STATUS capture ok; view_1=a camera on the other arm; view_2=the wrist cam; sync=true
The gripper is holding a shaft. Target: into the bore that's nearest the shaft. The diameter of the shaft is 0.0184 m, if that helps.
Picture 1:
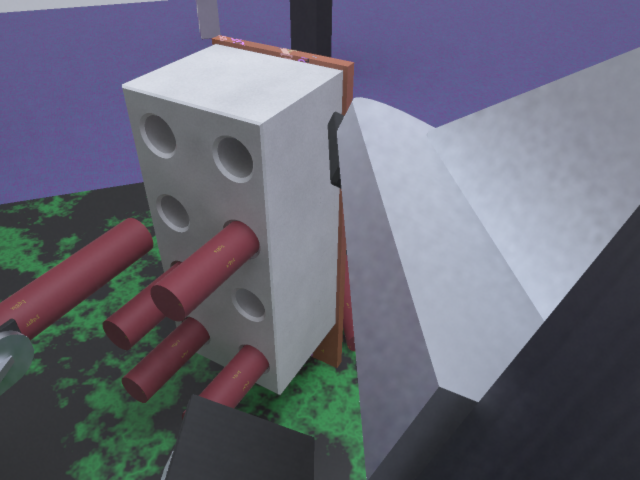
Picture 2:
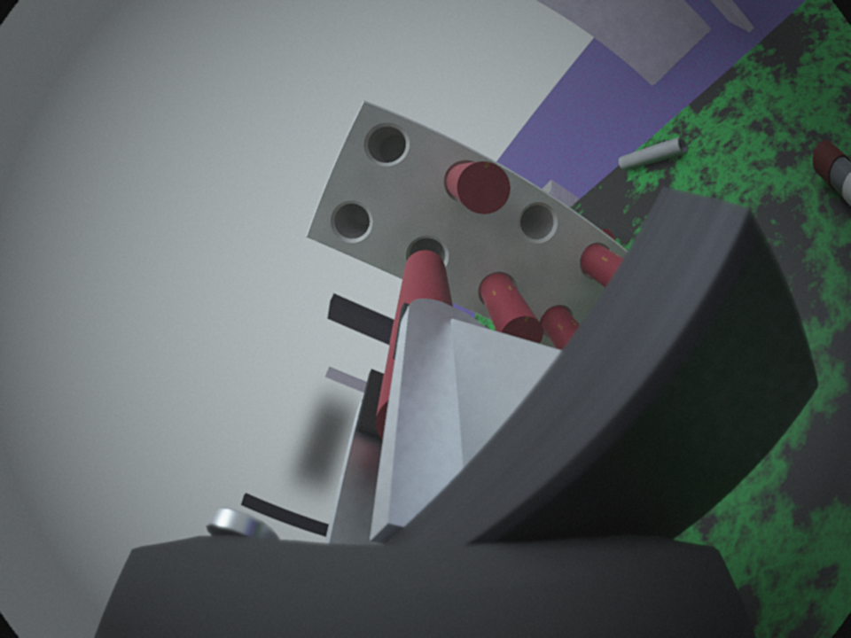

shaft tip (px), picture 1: [138, 234]
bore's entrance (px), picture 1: [172, 213]
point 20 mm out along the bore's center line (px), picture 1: [143, 234]
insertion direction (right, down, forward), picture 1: [0.50, -0.52, 0.69]
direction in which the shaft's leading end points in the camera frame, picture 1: [0.50, -0.52, 0.69]
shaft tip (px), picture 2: [425, 270]
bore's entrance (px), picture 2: [427, 256]
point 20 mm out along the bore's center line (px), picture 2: [427, 268]
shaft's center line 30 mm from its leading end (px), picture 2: [425, 295]
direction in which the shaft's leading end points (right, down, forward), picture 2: [0.00, -0.45, 0.90]
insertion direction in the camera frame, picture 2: [0.00, -0.45, 0.89]
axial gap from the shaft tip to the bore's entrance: 22 mm
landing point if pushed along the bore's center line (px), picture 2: [425, 257]
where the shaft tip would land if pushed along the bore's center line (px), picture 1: [171, 211]
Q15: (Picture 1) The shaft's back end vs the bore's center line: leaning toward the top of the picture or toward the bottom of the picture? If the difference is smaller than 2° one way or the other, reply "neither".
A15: neither
